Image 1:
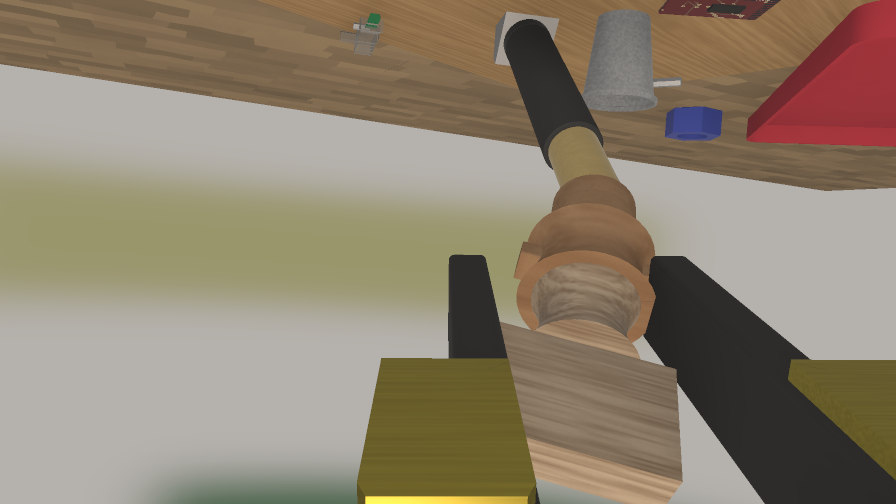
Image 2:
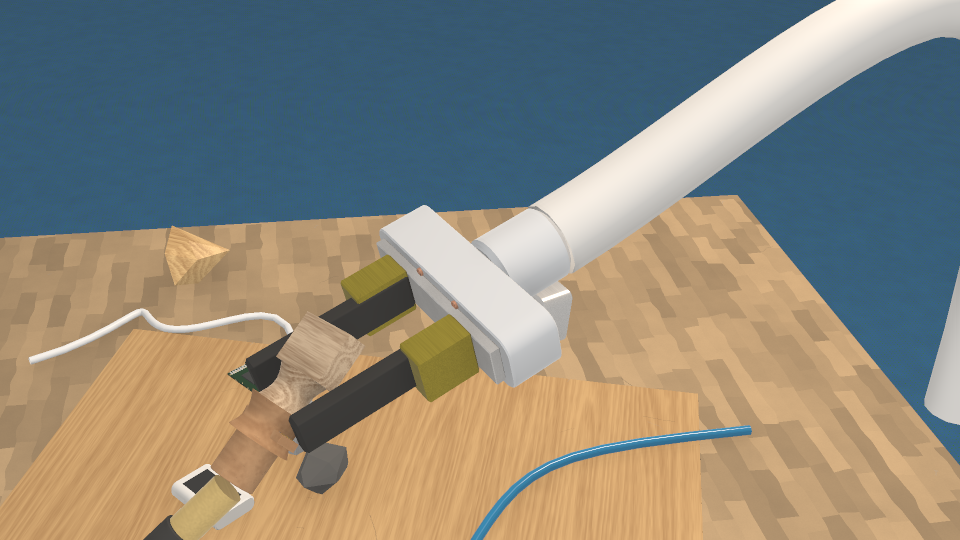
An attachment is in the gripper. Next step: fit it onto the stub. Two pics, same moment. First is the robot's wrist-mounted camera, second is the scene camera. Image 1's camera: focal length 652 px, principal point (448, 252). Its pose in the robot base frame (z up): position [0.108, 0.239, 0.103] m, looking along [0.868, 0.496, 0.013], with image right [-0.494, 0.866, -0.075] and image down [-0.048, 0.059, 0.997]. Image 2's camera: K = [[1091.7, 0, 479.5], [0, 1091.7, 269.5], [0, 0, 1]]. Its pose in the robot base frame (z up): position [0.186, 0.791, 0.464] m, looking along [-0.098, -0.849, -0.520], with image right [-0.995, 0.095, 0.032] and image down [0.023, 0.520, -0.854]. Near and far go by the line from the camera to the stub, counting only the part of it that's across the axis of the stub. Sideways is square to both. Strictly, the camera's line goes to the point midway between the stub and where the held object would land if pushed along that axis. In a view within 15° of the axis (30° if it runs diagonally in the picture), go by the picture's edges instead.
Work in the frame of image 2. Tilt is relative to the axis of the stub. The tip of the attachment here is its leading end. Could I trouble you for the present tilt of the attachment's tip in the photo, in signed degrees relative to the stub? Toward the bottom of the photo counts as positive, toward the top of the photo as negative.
+12°
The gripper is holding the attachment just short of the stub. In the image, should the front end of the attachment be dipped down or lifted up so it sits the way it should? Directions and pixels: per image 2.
up
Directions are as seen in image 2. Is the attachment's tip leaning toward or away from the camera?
It's leaning toward the camera.
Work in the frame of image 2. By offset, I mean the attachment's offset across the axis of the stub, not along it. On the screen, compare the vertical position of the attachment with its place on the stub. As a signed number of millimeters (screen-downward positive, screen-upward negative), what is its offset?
-1 mm
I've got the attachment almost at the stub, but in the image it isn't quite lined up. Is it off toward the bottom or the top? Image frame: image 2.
top
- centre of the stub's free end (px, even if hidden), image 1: (596, 200)
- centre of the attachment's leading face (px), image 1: (593, 208)
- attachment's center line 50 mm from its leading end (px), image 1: (582, 323)
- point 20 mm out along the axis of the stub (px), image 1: (613, 241)
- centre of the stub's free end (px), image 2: (227, 488)
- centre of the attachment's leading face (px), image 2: (231, 480)
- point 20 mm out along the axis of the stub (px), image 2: (256, 460)
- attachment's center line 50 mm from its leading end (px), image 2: (289, 395)
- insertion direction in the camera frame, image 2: [-0.72, 0.69, 0.02]
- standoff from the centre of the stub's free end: 4 mm
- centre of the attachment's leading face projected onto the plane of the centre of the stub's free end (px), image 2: (225, 485)
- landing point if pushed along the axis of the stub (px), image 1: (590, 201)
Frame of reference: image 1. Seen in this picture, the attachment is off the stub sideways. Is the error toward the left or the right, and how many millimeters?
Toward the left, 2 mm
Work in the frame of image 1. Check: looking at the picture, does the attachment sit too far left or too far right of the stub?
Too far left
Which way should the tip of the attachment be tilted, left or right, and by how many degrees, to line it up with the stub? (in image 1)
Left, 15 degrees
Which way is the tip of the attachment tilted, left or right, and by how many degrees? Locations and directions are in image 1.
Right, 15 degrees
